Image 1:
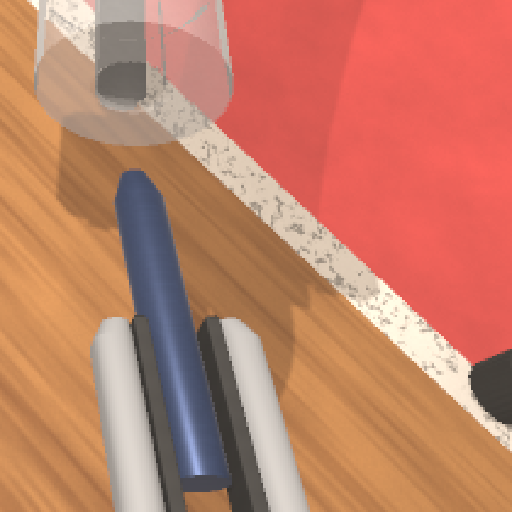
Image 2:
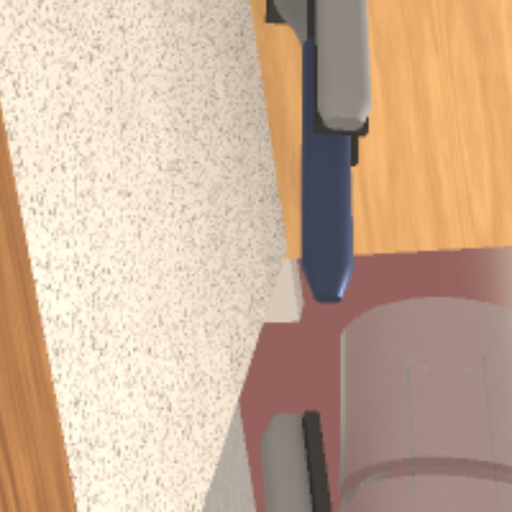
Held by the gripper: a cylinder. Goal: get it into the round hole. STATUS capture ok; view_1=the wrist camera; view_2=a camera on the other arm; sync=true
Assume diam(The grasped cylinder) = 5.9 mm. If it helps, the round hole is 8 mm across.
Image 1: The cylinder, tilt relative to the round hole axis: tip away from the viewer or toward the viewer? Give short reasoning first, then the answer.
If it were straight, the cylinder would be seen about 55° from end-on
It's seen about 60° from end-on
Its tail end leans 60 - 55 = 5° away from the viewer, so its tip points toward the viewer
=> toward
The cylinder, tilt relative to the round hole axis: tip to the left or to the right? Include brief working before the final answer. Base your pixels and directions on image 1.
Tip at (133, 175)
30 mm back along its center line: (189, 438)
If it were straight, that would be at (141, 428)
The difference has a component of 48.9 px to the right
At about 10.67 px/mm, that's 48.9 / 10.67 = 4.6 mm
Its tail end leans asin(4.6 / 30) = 9° that way, so its tip points to the left
=> left
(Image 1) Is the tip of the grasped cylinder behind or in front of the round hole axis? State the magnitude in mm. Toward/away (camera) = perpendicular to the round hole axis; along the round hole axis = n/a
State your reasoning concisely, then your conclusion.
Image 1: tip at (133, 175), round hole at (130, 87)
Image 2: tip at (327, 298), round hole at (444, 350)
Let g be the gap along the axis, d the offset away from image 1's camera, and s the offset to the right in image 1
s ≈ 0.0 mm
In image 1 it looks 10.7 mm out along the axis: 0.76 g + 0.65 d = 10.7
In image 2 it looks -11.9 mm across the axis (right is positive): -0.9 d + 0.43 s = -11.9
Solving: g = 2.8 mm, d = 13.2 mm
=> 13.2 mm behind
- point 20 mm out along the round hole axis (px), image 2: (432, 200)
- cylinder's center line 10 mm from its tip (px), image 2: (326, 216)
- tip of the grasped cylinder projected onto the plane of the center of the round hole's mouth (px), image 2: (327, 322)
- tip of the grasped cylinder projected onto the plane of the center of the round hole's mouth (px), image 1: (132, 156)
